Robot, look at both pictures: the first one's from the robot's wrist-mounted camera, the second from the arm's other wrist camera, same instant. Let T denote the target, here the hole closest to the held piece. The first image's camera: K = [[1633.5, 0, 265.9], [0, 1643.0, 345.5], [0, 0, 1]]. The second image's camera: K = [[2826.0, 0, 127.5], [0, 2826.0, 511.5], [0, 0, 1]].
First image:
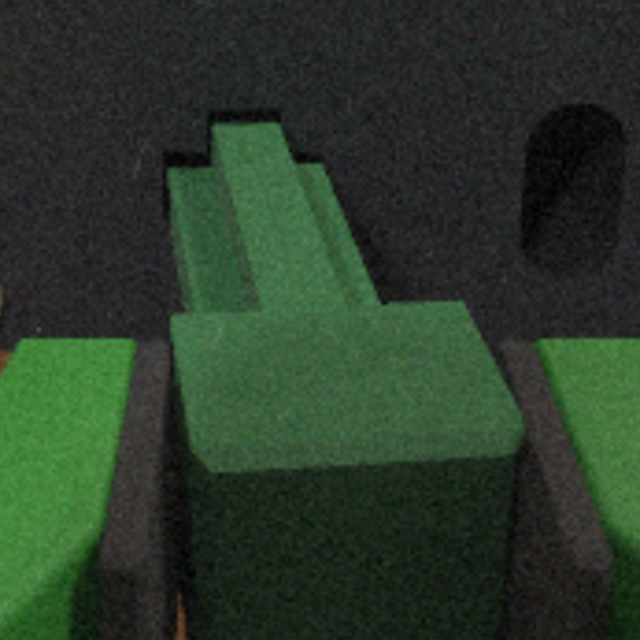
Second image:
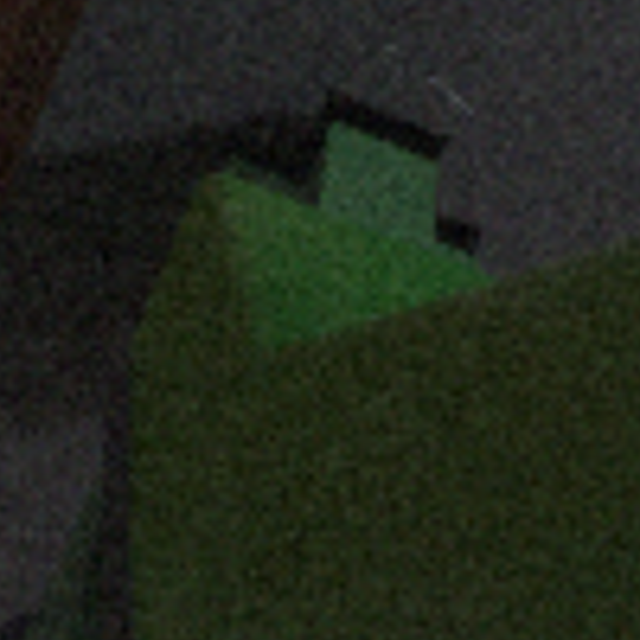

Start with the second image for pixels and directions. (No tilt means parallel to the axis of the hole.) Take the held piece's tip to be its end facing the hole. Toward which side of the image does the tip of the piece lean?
Right
